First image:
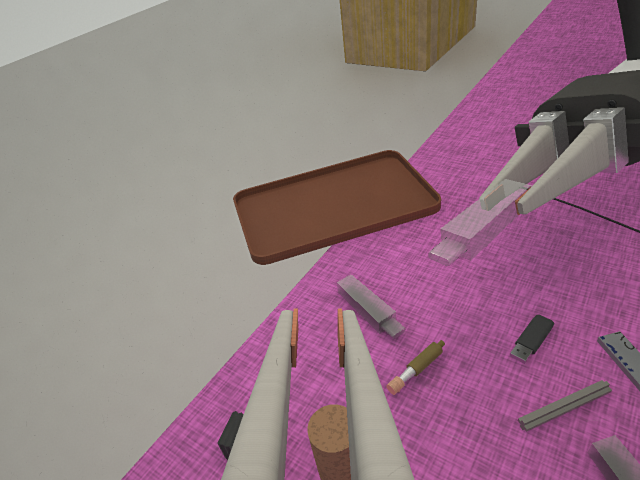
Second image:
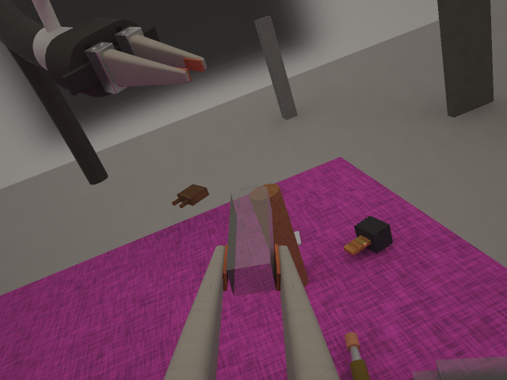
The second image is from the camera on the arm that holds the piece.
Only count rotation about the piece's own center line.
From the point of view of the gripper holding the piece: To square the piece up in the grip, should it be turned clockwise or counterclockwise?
clockwise

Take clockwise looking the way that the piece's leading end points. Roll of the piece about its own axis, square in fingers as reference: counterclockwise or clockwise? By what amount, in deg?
counterclockwise, 11°

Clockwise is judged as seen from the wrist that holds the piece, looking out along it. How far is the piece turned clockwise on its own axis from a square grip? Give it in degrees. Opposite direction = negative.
-11

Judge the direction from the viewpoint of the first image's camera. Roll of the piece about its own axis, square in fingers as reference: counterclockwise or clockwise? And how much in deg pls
clockwise, 11°

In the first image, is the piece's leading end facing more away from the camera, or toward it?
toward
